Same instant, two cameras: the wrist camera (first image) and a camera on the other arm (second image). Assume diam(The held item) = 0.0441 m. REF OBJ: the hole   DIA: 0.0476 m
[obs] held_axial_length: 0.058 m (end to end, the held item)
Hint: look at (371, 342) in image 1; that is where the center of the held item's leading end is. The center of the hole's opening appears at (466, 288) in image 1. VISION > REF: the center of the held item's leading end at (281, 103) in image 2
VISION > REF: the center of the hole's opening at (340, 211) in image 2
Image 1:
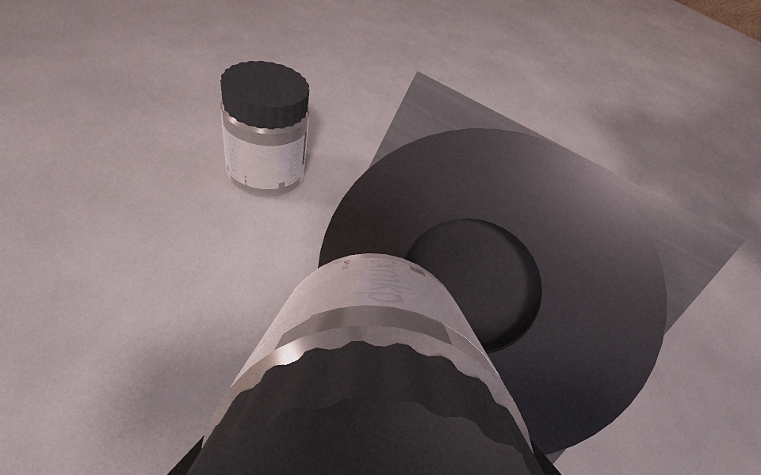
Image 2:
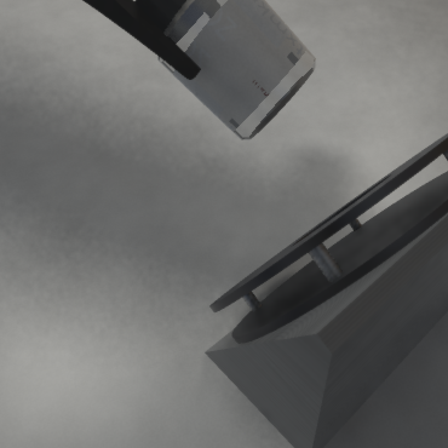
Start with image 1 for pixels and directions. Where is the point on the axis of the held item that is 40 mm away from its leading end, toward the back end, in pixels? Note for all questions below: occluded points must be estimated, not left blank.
(368, 463)
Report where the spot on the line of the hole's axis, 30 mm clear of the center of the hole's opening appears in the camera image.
(450, 317)
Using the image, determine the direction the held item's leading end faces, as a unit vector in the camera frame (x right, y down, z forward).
[-0.02, -0.17, 0.99]
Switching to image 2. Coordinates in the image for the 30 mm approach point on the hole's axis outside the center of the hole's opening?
(294, 147)
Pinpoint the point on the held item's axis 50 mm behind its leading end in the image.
(183, 2)
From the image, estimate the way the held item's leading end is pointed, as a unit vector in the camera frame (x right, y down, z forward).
[0.70, 0.62, 0.36]
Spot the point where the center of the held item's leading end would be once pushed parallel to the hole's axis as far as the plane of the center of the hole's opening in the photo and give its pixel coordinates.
(350, 202)
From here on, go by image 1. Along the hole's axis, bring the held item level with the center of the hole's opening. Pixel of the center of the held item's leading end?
(422, 287)
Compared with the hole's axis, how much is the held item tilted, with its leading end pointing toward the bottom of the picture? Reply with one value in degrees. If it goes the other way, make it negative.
-0.9
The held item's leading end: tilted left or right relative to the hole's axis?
left
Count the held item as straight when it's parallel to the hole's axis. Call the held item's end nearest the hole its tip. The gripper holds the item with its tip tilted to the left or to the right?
The tip is tilted to the left.
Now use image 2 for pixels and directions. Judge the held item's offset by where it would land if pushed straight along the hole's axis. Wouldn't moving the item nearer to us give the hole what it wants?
Yes
